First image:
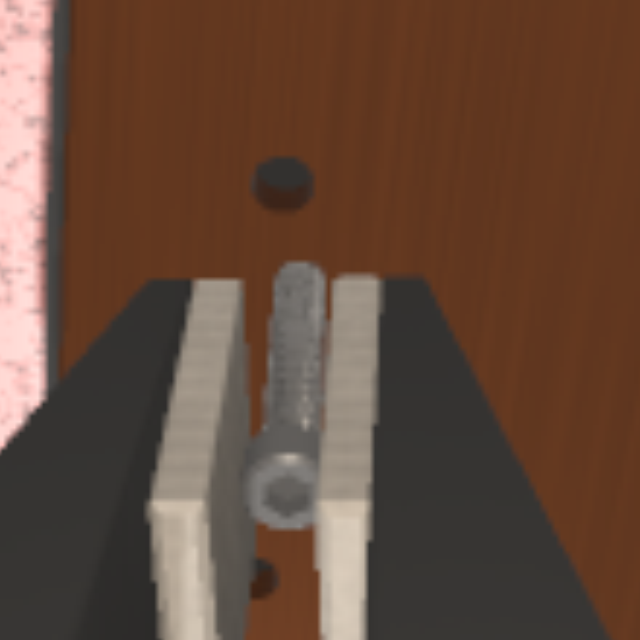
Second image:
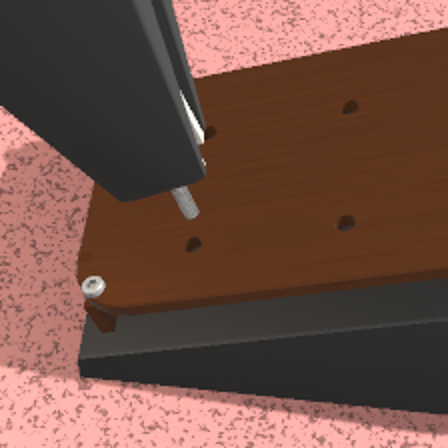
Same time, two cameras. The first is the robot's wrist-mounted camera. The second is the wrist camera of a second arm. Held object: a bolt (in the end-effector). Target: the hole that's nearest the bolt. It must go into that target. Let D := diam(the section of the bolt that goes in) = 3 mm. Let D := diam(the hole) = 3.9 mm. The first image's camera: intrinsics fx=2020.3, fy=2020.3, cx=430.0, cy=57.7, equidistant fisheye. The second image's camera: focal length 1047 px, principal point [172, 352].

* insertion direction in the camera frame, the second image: [0.35, 0.54, 0.76]
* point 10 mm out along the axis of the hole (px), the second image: [174, 211]
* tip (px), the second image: [191, 213]
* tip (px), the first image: [300, 281]
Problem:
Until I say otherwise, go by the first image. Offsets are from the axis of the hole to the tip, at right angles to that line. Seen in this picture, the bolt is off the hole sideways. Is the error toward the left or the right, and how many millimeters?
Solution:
Toward the right, 1.4 mm
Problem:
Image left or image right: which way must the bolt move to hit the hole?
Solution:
Image left
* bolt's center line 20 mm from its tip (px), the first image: [288, 489]
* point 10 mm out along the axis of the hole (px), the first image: [276, 269]
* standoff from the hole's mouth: 0.73 cm
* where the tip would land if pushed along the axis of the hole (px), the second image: [204, 237]
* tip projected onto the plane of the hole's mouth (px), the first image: [304, 220]
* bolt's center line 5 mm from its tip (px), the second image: [182, 196]
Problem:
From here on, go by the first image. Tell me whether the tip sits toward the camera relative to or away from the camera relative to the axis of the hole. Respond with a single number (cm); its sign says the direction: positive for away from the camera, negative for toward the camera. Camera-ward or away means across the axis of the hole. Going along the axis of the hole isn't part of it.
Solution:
0.23
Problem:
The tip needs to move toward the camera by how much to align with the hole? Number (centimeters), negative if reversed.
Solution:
0.23
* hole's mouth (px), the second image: [192, 244]
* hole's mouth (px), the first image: [283, 185]
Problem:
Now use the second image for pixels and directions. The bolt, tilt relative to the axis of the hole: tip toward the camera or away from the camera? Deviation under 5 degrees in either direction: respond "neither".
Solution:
neither
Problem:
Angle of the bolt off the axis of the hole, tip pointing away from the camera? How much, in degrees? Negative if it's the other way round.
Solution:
0
